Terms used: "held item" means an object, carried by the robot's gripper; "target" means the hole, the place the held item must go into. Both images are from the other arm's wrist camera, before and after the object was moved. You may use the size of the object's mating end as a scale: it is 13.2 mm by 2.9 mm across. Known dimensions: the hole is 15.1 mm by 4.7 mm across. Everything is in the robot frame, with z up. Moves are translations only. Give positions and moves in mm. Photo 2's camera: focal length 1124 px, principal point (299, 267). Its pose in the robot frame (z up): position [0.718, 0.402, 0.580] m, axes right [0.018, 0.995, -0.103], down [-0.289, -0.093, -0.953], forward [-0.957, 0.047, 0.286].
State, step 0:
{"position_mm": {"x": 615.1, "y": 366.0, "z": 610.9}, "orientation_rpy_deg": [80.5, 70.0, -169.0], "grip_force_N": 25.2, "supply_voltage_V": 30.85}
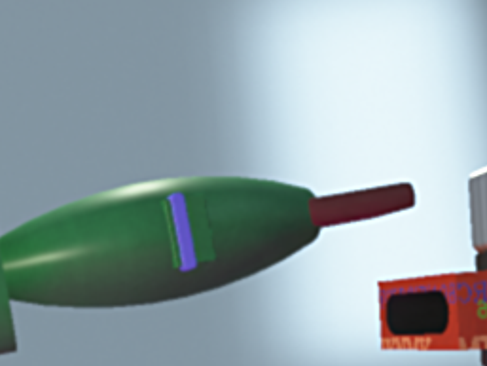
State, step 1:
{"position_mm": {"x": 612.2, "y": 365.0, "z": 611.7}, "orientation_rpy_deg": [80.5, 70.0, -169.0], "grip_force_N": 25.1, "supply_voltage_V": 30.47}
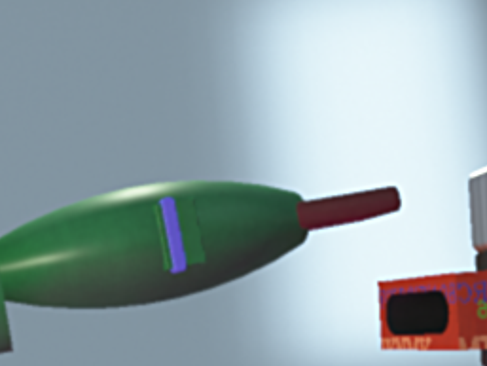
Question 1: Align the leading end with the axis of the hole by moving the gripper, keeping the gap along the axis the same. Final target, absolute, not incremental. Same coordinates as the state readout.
{"x": 610.2, "y": 364.8, "z": 599.7}
